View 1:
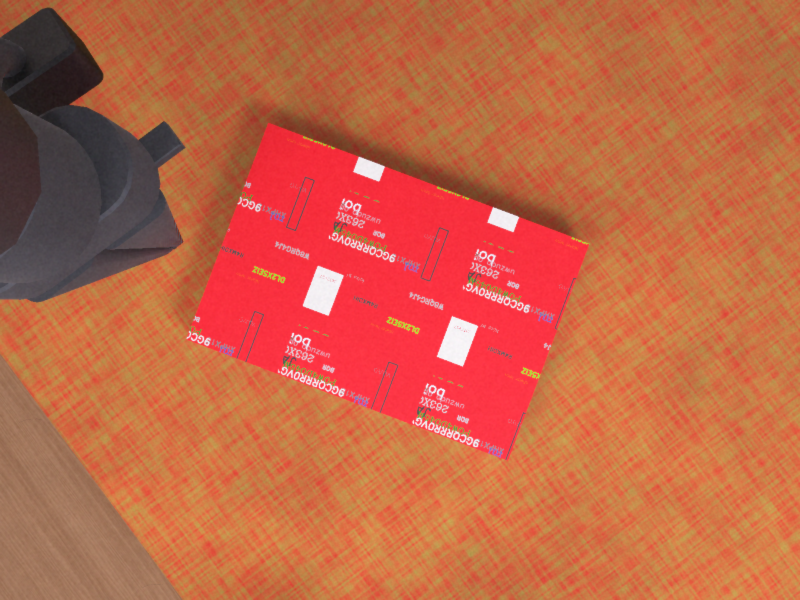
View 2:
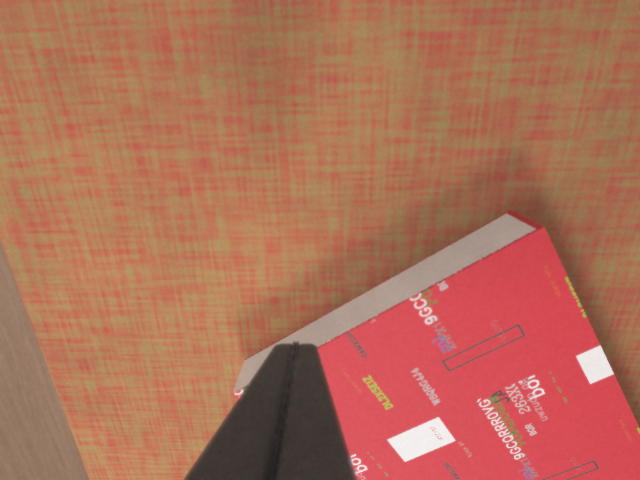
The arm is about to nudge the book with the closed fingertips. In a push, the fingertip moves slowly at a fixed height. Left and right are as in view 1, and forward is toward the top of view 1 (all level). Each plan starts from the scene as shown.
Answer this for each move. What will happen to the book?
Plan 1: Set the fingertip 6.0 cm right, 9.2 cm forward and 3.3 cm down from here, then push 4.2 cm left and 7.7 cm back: It slides, and turns counterclockwise by about 25° (seen from above).
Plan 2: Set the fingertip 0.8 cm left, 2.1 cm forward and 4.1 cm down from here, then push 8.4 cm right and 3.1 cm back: It slides along with almost no turn.
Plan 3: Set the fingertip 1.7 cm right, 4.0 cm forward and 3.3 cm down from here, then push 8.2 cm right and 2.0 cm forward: It slides, and turns clockwise by about 30° (seen from above).
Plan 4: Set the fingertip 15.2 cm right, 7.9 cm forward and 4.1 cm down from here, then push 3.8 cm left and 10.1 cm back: It slides along with almost no turn.
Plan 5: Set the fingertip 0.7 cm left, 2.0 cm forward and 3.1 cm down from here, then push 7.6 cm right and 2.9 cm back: It slides along with almost no turn.
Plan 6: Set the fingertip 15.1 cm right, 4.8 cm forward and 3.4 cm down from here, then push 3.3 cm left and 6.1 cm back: It slides along with almost no turn.
